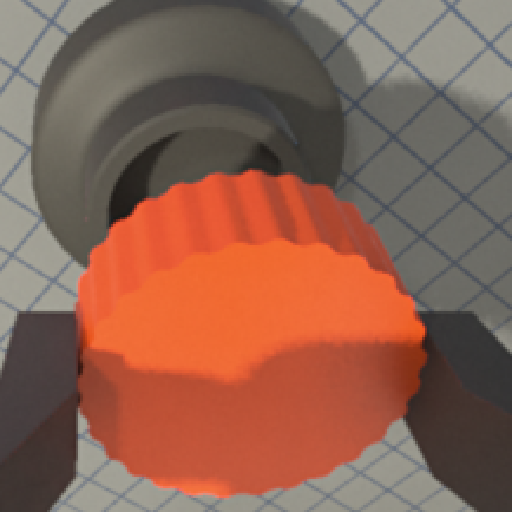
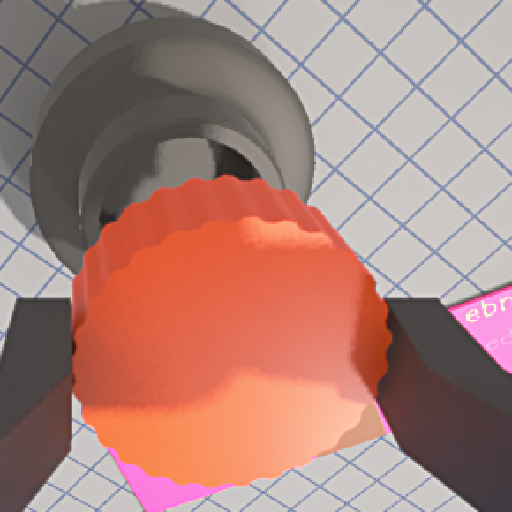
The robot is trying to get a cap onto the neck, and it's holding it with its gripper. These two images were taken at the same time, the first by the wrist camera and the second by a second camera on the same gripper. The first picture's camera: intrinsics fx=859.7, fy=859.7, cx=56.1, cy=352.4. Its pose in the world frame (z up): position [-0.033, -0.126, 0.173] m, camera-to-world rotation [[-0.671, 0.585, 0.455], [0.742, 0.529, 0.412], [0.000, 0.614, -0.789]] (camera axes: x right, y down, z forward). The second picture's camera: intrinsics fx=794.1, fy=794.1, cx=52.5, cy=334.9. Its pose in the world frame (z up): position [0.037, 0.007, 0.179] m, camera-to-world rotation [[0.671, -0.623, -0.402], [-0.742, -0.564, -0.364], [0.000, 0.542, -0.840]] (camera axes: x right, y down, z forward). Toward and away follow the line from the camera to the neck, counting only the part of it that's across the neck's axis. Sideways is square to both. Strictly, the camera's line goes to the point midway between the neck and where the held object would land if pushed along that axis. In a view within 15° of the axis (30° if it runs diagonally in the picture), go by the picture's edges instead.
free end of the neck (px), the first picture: [199, 214]
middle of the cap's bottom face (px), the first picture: [229, 309]
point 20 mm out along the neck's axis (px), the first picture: [215, 275]
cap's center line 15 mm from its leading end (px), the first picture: [246, 377]
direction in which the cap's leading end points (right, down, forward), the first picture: [0.00, -0.65, 0.76]
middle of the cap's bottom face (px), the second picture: [209, 311]
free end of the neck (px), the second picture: [183, 220]
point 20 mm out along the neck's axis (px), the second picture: [199, 268]
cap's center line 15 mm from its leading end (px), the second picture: [226, 360]
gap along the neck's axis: 3.20 cm
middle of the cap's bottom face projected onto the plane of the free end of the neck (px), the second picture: [182, 227]
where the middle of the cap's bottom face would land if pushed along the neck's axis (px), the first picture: [200, 206]
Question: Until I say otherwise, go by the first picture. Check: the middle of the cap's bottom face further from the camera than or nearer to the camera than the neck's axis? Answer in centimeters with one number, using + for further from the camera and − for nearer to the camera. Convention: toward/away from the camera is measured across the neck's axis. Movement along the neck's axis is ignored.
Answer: -0.15
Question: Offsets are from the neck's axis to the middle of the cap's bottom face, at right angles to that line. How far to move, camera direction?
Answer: 1.5 mm away from the camera.
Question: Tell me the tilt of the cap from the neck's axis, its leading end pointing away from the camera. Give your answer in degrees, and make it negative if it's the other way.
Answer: -2
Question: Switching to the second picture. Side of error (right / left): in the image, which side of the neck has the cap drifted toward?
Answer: Left
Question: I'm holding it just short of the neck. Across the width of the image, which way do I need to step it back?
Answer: To the right.
